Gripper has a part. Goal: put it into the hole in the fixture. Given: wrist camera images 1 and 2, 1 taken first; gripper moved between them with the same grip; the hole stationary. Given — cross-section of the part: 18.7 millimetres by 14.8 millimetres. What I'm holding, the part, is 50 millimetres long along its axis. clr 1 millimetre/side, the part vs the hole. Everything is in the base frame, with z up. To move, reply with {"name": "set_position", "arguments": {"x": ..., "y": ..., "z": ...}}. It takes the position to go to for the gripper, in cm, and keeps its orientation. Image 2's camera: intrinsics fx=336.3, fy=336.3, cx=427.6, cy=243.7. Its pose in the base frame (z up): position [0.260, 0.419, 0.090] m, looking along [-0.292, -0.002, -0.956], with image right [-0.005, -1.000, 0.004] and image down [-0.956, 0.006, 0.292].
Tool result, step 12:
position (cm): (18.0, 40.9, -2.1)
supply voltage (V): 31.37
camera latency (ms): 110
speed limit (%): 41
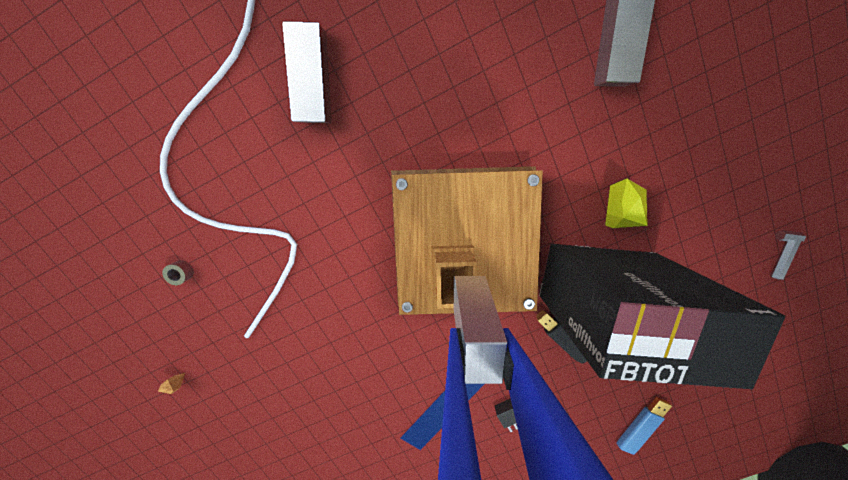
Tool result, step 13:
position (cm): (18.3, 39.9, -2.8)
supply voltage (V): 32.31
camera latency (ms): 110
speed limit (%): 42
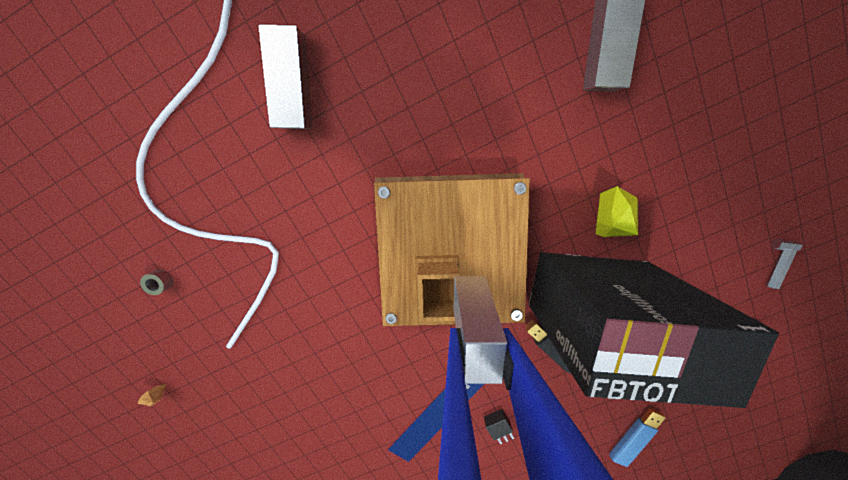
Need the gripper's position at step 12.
(18.0, 40.9, -2.1)
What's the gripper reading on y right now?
39.9
